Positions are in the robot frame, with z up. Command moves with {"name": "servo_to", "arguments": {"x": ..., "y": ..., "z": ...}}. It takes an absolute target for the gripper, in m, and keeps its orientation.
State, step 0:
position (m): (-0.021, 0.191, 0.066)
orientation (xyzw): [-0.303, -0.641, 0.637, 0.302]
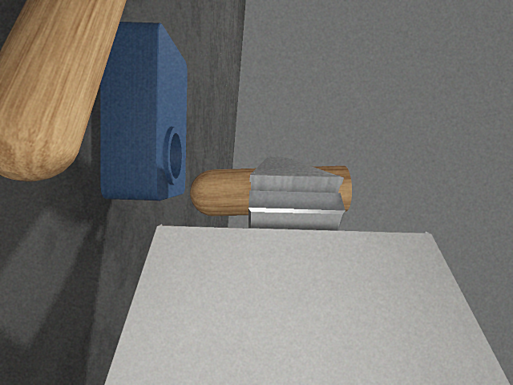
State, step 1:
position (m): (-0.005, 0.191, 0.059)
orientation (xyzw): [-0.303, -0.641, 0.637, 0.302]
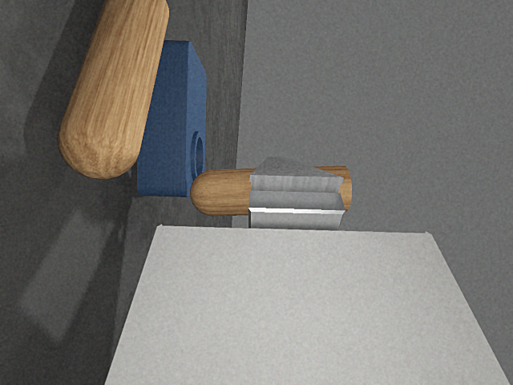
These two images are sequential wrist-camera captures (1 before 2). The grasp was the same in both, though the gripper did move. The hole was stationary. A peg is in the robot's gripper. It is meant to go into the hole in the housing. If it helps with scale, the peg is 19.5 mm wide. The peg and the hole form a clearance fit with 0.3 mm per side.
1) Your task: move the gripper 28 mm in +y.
{"name": "servo_to", "arguments": {"x": -0.005, "y": 0.219, "z": 0.059}}
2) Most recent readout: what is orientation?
[-0.303, -0.641, 0.637, 0.302]
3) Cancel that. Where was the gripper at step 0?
(-0.021, 0.191, 0.066)
